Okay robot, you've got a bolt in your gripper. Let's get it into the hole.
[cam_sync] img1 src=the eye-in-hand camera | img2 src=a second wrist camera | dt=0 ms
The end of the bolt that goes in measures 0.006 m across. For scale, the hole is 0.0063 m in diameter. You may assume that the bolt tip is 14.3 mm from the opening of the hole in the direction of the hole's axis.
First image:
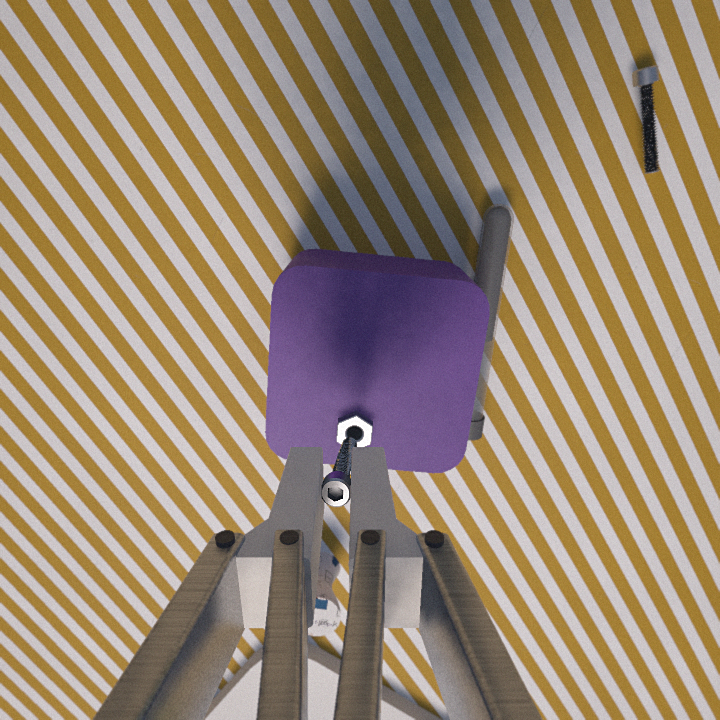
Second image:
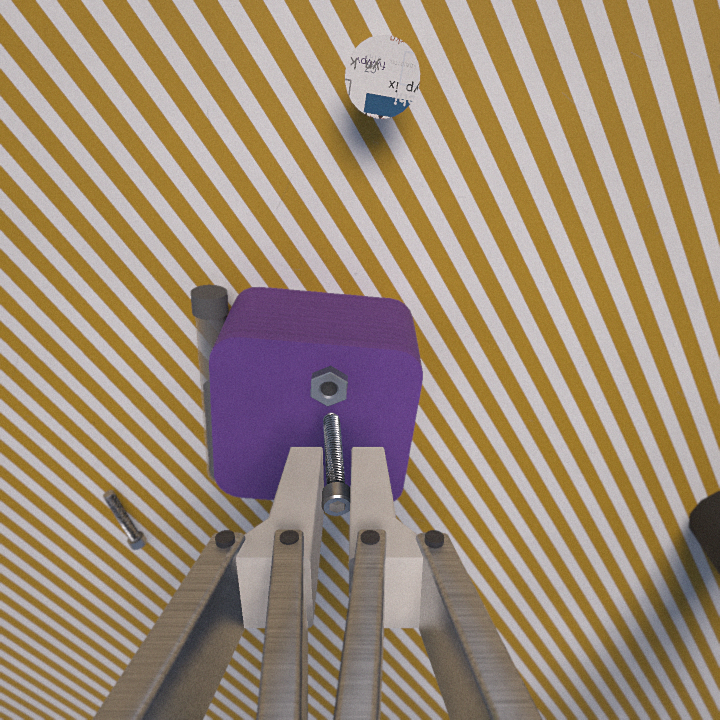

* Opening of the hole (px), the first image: [354, 434]
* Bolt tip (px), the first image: [349, 444]
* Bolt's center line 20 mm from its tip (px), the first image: [343, 467]
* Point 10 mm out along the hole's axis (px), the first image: [354, 446]
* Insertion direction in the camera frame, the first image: [0.00, -0.32, 0.95]
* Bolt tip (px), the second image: [331, 418]
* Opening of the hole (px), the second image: [328, 390]
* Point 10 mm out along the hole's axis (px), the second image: [327, 405]
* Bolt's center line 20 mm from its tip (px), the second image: [334, 459]
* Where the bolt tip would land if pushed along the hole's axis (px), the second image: [333, 396]
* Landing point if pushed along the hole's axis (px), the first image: [350, 427]
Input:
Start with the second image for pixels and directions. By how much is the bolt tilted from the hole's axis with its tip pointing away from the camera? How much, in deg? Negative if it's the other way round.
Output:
-5
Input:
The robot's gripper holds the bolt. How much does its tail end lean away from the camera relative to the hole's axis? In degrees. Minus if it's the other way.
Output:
5
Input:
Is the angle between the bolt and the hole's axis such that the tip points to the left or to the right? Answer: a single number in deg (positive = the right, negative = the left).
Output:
-5
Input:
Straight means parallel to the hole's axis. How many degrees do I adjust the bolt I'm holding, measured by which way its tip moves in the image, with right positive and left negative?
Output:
5°
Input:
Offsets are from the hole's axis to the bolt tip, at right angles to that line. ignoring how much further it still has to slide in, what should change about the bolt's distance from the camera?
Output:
make it closer
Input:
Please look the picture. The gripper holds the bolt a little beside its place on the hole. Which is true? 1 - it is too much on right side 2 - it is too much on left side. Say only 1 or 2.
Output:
1
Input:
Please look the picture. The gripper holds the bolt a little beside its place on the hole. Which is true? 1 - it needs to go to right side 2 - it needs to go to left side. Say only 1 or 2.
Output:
2
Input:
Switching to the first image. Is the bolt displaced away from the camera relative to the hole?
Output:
No
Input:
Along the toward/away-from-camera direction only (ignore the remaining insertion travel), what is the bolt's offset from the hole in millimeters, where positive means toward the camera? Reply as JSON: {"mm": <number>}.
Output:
{"mm": 2.7}
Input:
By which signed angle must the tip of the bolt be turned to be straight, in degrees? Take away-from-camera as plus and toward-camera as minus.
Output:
-5°
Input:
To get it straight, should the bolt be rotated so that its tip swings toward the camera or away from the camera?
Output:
Toward the camera
